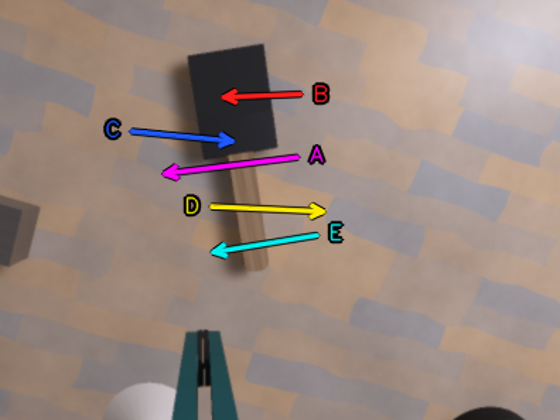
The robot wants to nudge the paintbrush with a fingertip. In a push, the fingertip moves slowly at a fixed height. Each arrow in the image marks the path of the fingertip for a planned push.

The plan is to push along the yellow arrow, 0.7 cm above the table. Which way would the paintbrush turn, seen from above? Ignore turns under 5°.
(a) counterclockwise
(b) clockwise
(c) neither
a
